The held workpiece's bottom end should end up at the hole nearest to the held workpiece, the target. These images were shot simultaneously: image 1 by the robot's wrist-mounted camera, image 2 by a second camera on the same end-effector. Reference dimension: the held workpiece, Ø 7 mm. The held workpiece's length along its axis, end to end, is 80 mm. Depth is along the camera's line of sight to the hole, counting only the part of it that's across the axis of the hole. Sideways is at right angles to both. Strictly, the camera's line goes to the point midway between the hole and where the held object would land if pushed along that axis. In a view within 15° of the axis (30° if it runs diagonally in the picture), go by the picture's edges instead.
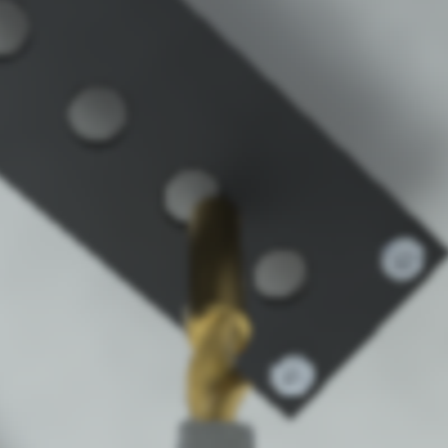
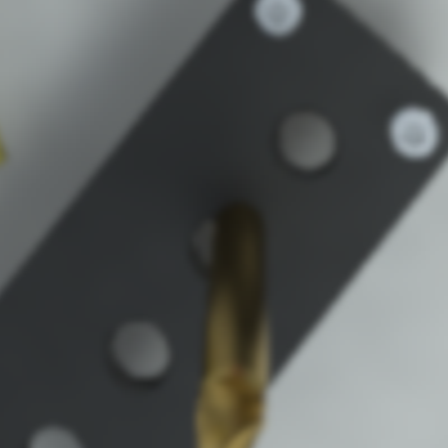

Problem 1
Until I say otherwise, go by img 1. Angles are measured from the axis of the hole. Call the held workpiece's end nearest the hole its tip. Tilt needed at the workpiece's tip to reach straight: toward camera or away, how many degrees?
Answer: Away, 3°

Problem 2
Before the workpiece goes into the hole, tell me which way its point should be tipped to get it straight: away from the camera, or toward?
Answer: Away

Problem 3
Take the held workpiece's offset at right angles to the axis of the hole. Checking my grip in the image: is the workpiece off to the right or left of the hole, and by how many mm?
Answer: Right, 1.3 mm

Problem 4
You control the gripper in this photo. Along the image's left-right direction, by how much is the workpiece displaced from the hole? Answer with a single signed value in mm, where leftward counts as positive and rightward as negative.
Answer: -1.3 mm

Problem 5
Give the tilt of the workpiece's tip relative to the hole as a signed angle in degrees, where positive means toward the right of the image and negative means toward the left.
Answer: +10°

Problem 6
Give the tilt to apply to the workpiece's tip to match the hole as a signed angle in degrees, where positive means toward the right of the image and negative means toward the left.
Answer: -10°

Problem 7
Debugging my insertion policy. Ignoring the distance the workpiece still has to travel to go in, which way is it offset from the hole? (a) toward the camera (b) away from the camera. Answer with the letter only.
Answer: b

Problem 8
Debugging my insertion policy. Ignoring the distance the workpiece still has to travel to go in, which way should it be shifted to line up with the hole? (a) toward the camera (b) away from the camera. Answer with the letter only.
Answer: a
